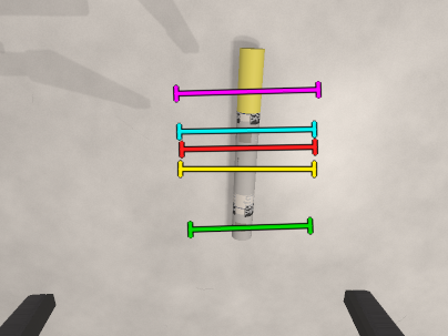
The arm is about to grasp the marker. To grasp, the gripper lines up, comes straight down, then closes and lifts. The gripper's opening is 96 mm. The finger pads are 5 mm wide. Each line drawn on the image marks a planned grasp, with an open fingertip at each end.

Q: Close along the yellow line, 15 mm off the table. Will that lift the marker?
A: No
